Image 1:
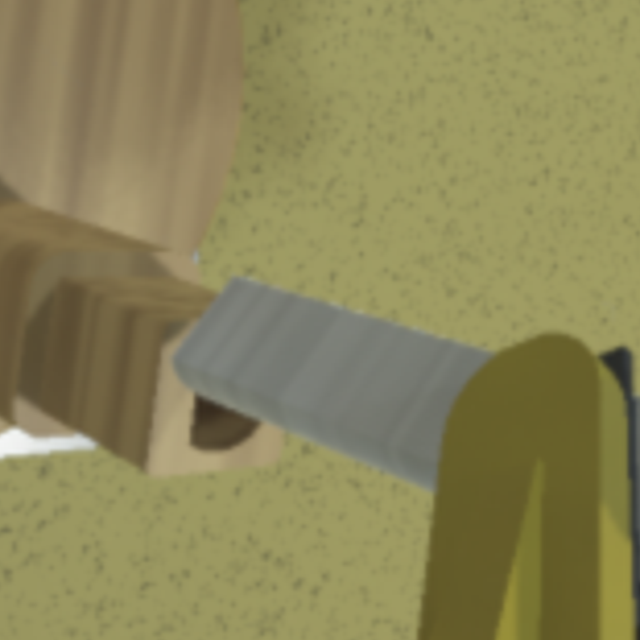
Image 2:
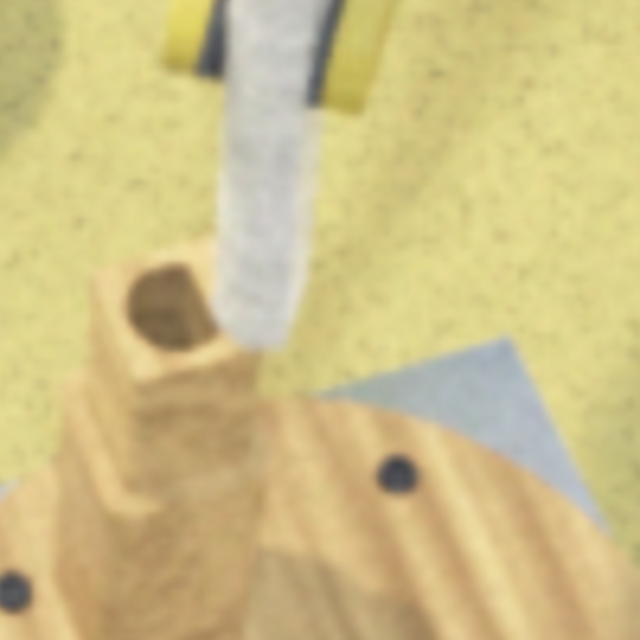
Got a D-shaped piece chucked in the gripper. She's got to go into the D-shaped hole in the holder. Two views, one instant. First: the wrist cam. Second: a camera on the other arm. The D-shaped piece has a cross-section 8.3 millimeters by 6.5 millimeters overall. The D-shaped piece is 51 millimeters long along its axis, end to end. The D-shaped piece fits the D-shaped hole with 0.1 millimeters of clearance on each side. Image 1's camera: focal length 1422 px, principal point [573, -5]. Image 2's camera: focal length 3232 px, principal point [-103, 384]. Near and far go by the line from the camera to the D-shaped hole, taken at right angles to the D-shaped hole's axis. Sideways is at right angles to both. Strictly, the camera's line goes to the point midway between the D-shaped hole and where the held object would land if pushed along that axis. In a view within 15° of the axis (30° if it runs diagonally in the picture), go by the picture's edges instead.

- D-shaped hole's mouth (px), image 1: [224, 394]
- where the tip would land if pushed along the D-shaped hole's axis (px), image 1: [176, 317]

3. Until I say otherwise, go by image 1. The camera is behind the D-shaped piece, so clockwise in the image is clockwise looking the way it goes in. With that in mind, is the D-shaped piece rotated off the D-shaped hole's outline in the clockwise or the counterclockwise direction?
It's rotated off in the clockwise direction.

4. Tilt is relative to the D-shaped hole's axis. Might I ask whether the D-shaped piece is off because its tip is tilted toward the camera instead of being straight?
Yes

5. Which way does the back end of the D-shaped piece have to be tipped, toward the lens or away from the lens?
Toward the lens
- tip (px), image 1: [223, 335]
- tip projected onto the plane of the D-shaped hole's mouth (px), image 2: [259, 349]
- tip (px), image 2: [265, 304]
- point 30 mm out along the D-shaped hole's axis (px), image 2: [199, 87]

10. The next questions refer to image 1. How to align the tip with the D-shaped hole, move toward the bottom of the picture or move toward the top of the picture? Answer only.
down

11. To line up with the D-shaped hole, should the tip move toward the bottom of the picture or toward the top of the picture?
down

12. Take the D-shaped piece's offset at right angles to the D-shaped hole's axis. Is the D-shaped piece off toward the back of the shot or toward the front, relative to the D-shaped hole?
Toward the front

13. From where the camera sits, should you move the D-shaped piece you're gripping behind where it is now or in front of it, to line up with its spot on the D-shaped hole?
Behind
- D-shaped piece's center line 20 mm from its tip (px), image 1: [406, 401]
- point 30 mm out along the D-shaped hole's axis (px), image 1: [481, 511]
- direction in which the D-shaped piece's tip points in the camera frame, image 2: [0.06, 0.49, 0.87]
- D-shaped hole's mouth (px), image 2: [177, 307]
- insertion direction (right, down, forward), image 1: [-0.68, -0.03, 0.73]

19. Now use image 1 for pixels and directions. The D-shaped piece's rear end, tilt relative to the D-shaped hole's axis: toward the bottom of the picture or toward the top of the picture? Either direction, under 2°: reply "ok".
ok
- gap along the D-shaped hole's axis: 6.8 mm
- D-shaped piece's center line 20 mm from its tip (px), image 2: [277, 162]

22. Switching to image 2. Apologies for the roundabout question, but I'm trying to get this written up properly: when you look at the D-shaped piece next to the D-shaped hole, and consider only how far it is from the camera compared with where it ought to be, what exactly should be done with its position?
Move it farther from the camera

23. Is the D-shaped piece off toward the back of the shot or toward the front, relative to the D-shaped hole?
Toward the front
